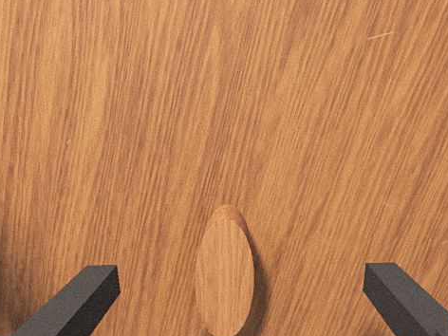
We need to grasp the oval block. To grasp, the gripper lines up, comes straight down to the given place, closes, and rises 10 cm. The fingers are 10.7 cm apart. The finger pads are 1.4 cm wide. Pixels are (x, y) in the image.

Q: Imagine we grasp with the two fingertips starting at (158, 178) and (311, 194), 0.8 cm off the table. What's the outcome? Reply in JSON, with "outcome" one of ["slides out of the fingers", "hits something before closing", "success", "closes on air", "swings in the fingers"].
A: {"outcome": "closes on air"}
